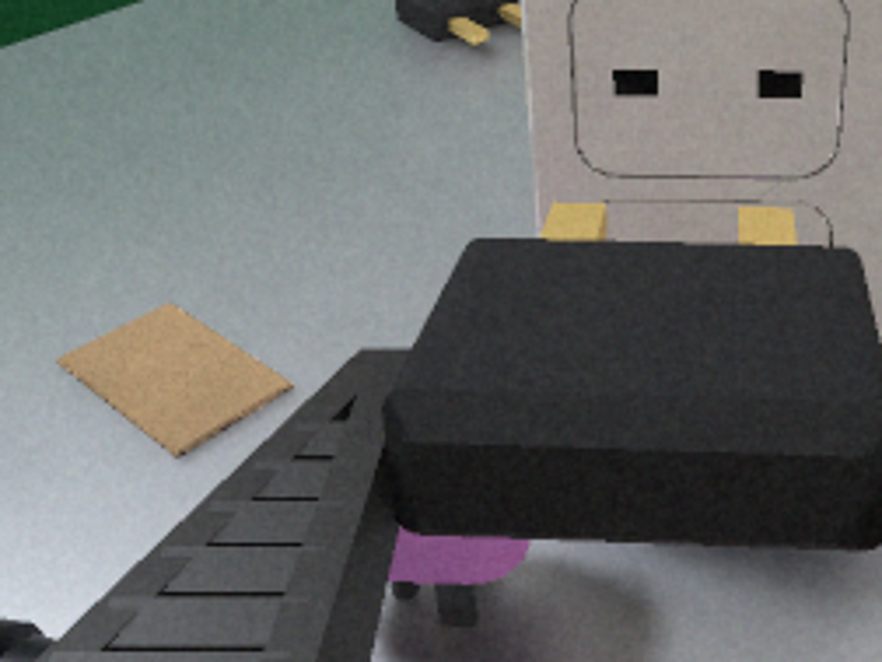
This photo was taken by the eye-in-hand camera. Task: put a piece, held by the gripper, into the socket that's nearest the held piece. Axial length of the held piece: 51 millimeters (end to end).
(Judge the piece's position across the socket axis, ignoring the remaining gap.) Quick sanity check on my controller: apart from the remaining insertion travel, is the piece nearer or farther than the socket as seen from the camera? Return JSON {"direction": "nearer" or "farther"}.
{"direction": "nearer"}
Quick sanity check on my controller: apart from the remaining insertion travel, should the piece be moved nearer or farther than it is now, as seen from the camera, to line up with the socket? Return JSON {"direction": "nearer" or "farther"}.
{"direction": "farther"}
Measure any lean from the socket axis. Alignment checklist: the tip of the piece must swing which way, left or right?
left
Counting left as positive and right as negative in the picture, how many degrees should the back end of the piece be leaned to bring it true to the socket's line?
-2°
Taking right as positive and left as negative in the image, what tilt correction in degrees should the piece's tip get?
-2°
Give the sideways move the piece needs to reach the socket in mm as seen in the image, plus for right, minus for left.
+4 mm
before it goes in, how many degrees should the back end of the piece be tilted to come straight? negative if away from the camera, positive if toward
-8°
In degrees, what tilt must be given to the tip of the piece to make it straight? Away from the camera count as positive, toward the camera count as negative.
-8°
